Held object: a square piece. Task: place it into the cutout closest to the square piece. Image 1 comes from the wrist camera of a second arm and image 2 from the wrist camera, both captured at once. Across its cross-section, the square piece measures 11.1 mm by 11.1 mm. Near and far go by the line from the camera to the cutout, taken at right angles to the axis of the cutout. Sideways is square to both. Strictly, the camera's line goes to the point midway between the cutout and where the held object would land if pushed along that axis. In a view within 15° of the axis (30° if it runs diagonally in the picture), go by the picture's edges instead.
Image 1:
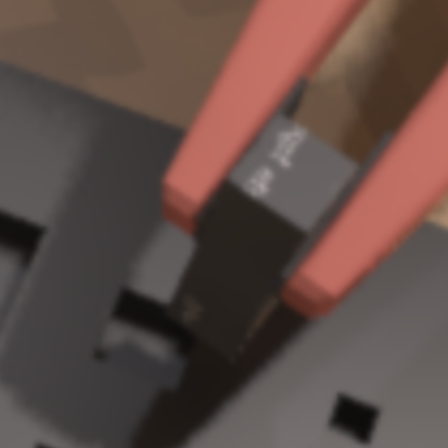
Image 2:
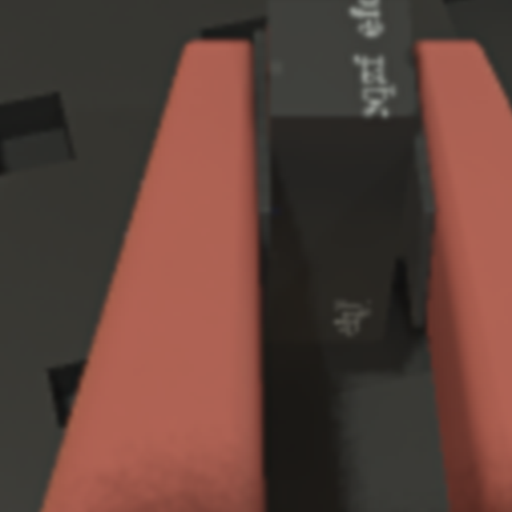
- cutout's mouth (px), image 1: (149, 337)
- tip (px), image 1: (221, 307)
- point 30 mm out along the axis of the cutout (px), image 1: (189, 238)
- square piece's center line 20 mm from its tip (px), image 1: (255, 242)
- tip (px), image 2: (320, 287)
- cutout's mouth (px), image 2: (377, 322)
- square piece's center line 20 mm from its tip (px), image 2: (330, 179)
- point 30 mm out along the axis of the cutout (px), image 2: (409, 179)
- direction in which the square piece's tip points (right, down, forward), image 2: [0.00, 0.63, 0.77]
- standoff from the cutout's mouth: 14.1 mm
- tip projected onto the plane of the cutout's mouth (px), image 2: (310, 348)
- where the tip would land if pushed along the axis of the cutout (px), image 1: (200, 350)
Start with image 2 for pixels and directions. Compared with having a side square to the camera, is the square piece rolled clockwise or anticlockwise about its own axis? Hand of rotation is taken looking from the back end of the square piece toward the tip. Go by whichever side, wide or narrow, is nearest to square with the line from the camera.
anticlockwise
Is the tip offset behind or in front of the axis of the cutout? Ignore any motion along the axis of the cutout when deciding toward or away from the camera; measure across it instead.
in front
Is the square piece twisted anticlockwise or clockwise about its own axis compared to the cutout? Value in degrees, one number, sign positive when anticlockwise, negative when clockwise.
-15
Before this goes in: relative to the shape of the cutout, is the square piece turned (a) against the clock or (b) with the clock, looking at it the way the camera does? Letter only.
b
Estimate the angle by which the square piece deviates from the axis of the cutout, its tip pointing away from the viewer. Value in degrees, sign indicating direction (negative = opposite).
-1
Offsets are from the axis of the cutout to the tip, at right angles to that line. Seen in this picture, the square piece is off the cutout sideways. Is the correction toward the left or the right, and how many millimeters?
Toward the right, 6.1 mm
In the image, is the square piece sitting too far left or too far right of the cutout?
Left
